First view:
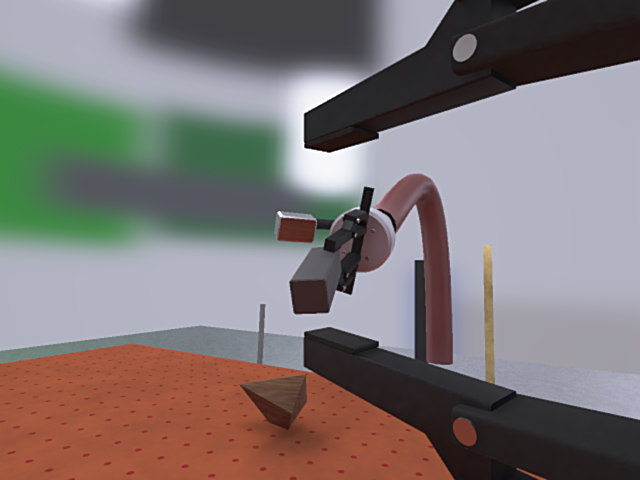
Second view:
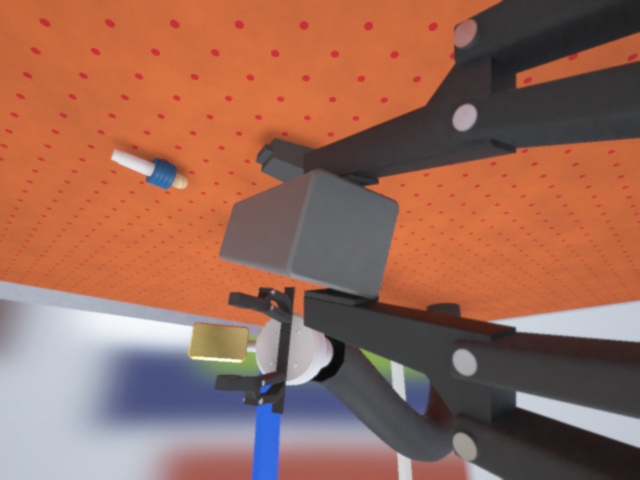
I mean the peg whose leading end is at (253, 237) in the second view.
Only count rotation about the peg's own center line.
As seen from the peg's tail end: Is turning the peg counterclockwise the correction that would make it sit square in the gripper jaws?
yes
